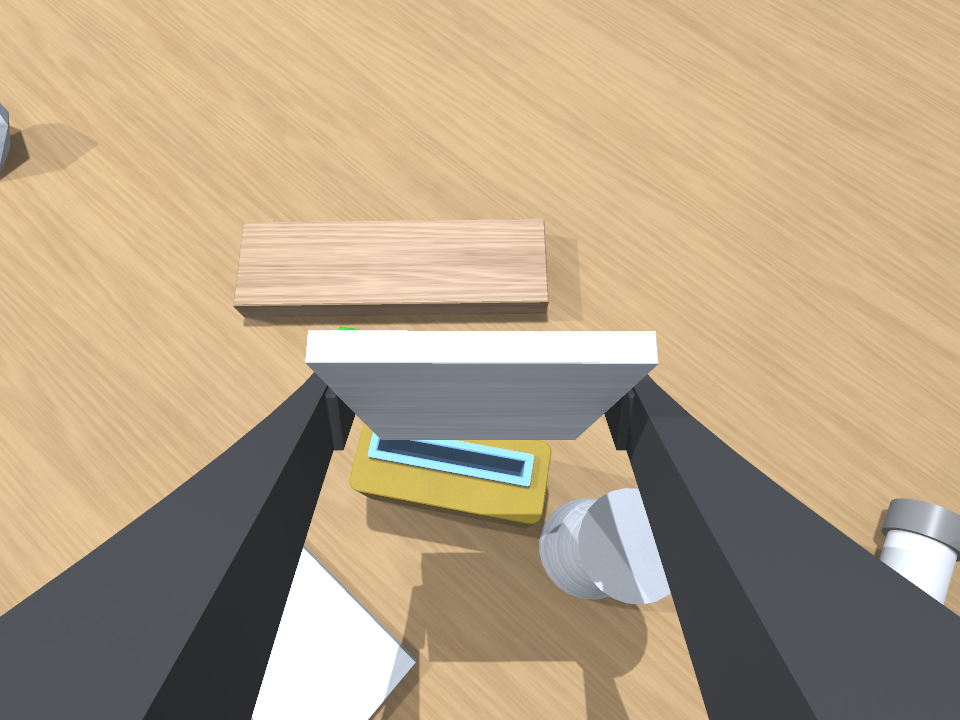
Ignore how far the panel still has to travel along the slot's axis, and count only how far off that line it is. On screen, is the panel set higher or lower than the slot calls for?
lower
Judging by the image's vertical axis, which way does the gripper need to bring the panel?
Up
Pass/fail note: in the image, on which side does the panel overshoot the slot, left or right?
Right
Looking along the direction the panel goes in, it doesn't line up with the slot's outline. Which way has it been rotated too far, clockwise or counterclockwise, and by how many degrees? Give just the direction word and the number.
counterclockwise 10
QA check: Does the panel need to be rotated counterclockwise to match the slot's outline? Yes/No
No
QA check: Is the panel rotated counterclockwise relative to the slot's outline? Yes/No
Yes
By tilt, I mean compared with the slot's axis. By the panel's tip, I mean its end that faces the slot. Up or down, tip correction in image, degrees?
Down 2°
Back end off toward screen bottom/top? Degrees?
Toward screen bottom, 2°
